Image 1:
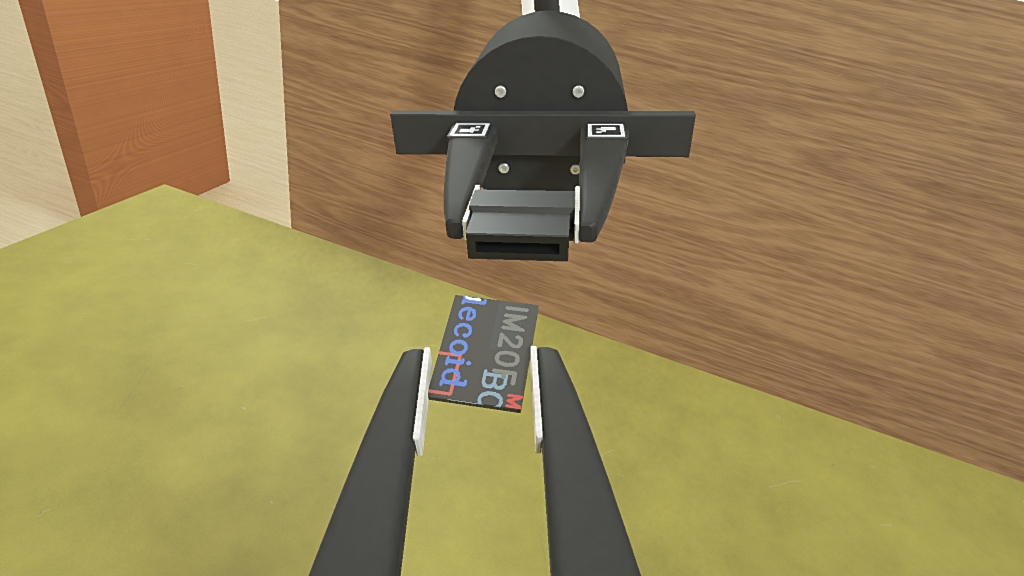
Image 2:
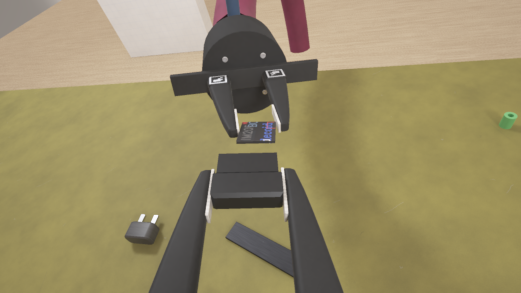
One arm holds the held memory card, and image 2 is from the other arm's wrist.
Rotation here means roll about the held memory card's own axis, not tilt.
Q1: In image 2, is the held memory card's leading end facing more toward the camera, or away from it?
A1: Toward
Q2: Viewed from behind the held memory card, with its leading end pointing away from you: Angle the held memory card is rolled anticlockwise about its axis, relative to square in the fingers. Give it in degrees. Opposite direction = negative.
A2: 2
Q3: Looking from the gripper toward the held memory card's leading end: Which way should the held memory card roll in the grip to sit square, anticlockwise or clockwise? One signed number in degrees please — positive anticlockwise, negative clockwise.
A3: -2
